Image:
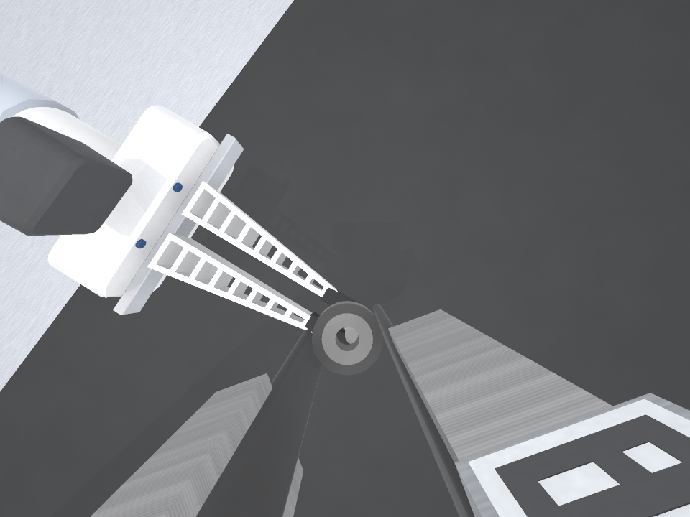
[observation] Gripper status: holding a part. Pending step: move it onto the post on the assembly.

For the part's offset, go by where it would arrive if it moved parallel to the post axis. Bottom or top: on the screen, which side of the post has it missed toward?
top

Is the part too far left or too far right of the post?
left

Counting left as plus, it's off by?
3.2 mm

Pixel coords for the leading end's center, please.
[347, 333]

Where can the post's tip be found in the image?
[354, 335]

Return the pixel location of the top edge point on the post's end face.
[354, 329]

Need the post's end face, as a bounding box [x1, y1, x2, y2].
[347, 329, 360, 342]

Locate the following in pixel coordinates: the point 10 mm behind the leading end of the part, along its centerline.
[347, 338]

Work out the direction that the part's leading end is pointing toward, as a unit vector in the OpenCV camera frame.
[0.01, 0.05, 1.00]

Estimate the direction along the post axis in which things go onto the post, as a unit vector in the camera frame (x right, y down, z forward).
[0.02, 0.08, 1.00]

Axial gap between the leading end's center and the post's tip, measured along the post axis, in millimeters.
Unclear when looking along the axis: about 0 to 4 mm. A look from the side would settle it.

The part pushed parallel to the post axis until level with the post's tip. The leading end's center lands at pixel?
[347, 333]

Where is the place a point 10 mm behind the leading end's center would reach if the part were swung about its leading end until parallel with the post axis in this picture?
[347, 337]
